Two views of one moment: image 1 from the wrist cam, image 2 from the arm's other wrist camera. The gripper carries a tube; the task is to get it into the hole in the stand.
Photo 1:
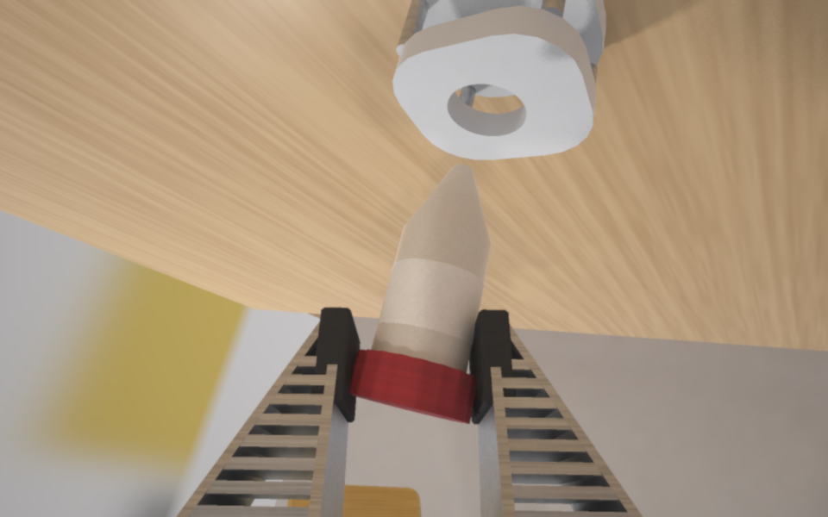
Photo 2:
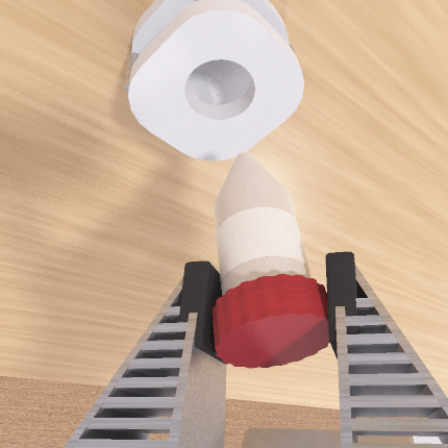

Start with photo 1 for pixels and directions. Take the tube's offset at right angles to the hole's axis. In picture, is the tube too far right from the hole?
No
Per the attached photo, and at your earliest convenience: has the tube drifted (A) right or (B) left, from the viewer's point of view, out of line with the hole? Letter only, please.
B
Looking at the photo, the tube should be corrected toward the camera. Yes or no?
No
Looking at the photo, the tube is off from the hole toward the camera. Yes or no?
Yes
